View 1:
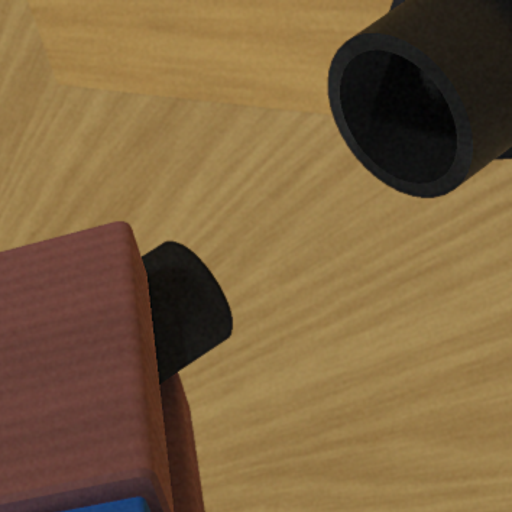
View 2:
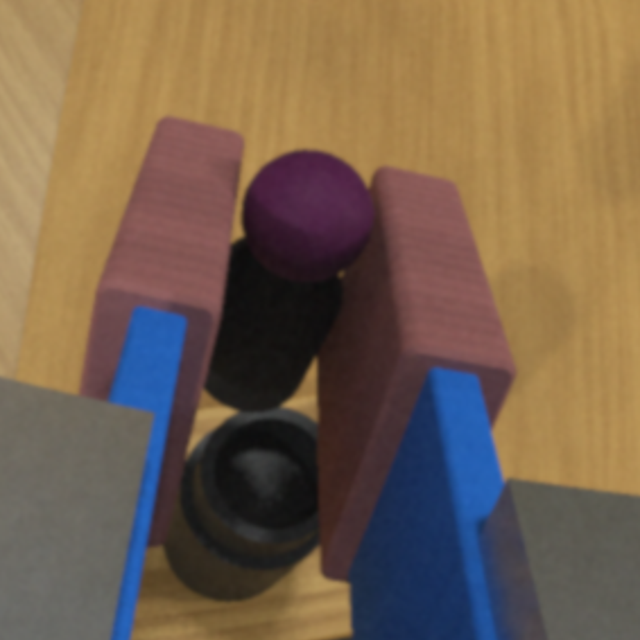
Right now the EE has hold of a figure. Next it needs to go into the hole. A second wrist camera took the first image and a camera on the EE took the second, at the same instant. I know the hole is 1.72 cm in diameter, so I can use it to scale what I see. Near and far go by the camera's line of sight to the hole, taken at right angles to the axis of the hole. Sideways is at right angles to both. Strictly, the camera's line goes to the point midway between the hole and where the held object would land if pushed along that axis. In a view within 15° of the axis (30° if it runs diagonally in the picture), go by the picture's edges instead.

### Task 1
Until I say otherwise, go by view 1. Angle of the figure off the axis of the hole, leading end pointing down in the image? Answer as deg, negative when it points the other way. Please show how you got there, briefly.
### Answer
Leading end at (198, 288)
10 mm back along its center line: (131, 332)
If it were straight, that would be at (134, 335)
The difference has a component of 4.0 px up in the image
At about 8.46 px/mm, that's 4.0 / 8.46 = 0.5 mm
Its back end leans asin(0.5 / 10) = 3° that way, so its leading end points down in the image
Answer: 3

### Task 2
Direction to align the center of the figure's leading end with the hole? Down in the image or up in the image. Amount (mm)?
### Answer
2.6 mm up

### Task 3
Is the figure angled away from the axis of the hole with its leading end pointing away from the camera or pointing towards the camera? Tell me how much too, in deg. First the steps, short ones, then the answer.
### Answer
If it were straight, the figure would be seen about 68° from end-on
It's seen about 70° from end-on
Its back end leans 70 - 68 = 2° away from the camera, so its leading end points towards the camera
Answer: 2° towards

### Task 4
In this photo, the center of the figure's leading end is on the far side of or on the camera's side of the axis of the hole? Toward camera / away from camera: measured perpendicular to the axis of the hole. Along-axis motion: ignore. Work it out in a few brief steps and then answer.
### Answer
View 1: leading end at (198, 288), hole at (395, 119)
View 2: leading end at (248, 361), hole at (272, 473)
Let g be the gap along the axis, d the offset away from view 1's camera, and s the offset downward in view 1
s ≈ 2.6 mm
In view 1 it looks 28.2 mm out along the axis: 0.8 g + 0.6 d - 0.01 s = 28.2
In view 2 it looks -10.0 mm across the axis (right is positive): -0.92 d - 0.38 s = -10.0
Solving: g = 27.9 mm, d = 9.8 mm
Answer: Far side
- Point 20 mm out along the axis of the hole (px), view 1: (266, 211)
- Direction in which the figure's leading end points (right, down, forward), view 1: [0.83, -0.54, 0.17]
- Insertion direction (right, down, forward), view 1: [0.79, -0.57, 0.21]
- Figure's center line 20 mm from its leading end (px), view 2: (280, 283)
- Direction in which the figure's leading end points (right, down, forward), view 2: [-0.21, 0.59, 0.78]
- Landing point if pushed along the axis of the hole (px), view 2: (220, 428)
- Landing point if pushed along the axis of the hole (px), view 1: (367, 166)

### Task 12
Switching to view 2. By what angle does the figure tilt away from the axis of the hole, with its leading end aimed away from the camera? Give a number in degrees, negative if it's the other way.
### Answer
-4

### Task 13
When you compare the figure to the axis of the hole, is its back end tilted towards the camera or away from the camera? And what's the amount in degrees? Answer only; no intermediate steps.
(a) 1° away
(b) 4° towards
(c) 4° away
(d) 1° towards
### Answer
c
